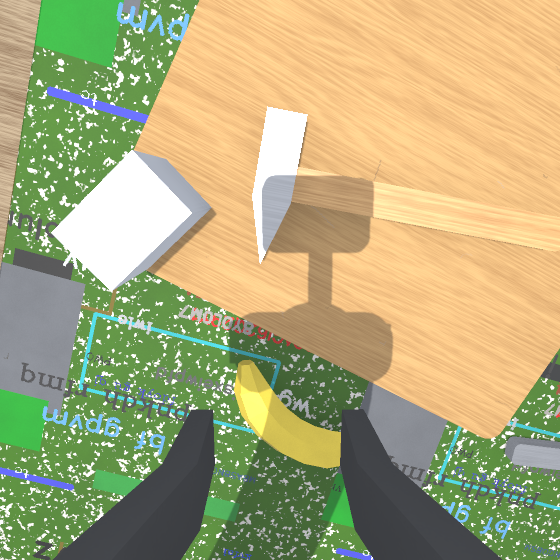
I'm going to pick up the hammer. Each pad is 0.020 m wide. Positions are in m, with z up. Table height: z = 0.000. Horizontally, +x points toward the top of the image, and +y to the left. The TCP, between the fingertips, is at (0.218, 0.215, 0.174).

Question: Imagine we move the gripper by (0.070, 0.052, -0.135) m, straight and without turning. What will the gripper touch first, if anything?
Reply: The block

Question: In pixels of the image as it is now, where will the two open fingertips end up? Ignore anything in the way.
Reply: (154, 203) and (223, 203)

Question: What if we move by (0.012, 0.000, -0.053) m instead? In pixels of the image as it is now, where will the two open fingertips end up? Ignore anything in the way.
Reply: (230, 344) and (324, 344)

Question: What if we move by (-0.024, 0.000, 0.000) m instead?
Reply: (216, 501) and (338, 501)
